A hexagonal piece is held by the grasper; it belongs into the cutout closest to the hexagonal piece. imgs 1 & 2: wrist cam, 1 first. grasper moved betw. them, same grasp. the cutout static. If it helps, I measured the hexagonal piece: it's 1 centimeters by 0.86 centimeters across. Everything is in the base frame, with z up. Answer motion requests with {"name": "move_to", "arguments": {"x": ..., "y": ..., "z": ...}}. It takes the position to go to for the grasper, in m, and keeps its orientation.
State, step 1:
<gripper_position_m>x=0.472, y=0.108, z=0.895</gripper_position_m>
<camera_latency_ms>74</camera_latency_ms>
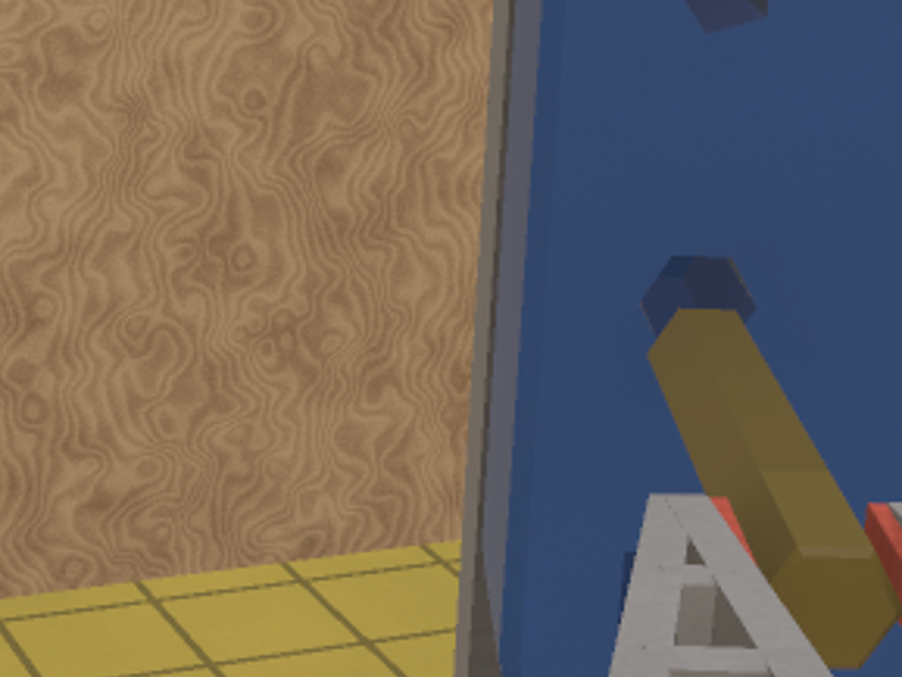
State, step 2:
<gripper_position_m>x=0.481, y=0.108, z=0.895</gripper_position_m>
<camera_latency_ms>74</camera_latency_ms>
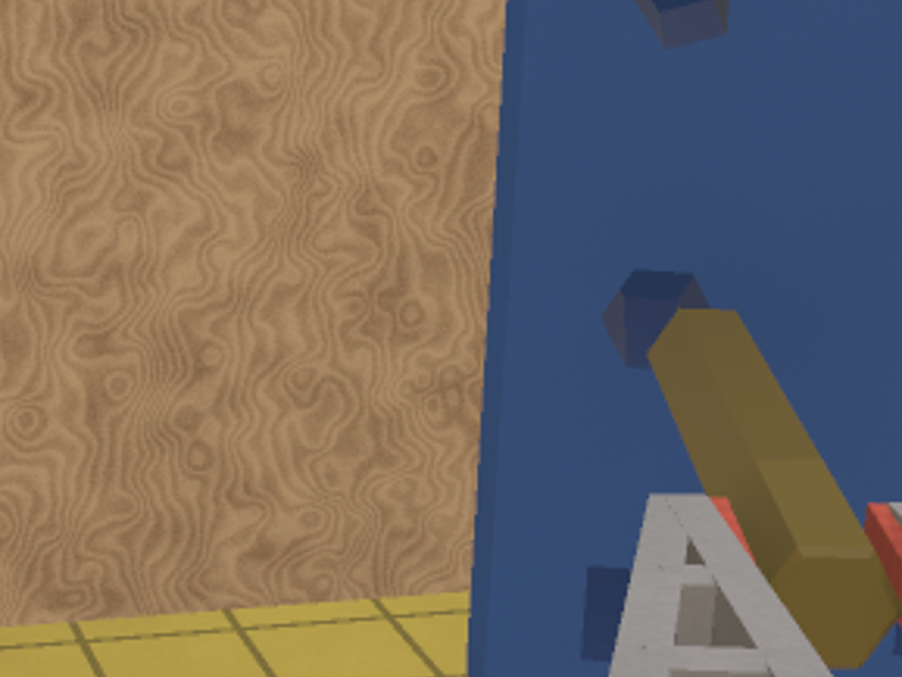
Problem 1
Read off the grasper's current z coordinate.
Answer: 0.895 m
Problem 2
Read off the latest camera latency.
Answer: 74 ms
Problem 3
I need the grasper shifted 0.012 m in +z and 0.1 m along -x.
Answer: {"name": "move_to", "arguments": {"x": 0.381, "y": 0.108, "z": 0.907}}
